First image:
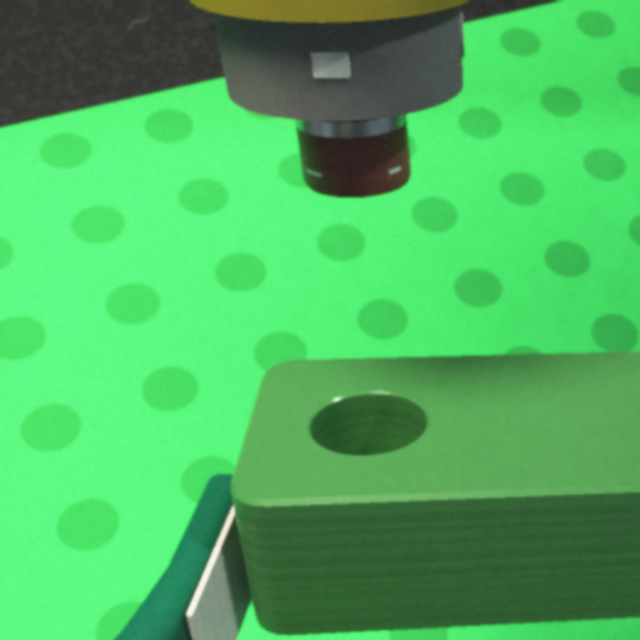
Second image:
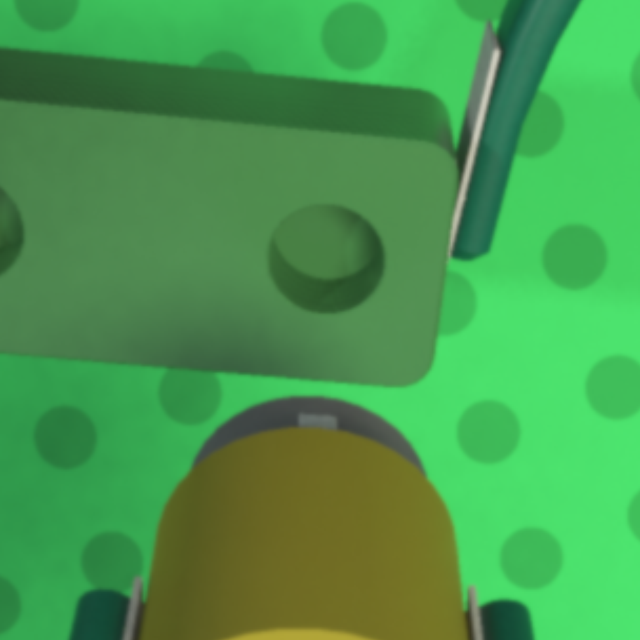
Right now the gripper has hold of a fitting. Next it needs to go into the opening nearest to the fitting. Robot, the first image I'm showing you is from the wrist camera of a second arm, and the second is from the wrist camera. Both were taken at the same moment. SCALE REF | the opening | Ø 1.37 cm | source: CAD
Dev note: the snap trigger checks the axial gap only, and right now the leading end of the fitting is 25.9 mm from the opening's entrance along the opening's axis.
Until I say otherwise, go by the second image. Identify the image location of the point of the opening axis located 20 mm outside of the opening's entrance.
[321, 338]
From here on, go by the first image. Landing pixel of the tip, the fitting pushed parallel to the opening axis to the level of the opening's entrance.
[376, 378]
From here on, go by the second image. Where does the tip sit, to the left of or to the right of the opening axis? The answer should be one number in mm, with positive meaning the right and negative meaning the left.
-1
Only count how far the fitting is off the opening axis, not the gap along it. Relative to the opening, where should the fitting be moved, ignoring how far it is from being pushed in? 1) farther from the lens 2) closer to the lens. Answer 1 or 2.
2
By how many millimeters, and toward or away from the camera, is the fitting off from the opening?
10 mm away from the camera.
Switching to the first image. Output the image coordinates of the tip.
[358, 180]
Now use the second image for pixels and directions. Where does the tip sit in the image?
[309, 448]
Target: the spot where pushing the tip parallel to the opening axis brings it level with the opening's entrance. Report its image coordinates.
[316, 339]
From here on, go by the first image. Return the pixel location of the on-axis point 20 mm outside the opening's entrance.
[353, 266]
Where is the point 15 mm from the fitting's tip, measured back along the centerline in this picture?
[342, 41]
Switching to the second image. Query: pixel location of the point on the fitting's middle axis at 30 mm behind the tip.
[305, 620]
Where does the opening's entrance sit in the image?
[326, 261]
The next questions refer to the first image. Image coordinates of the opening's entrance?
[369, 421]
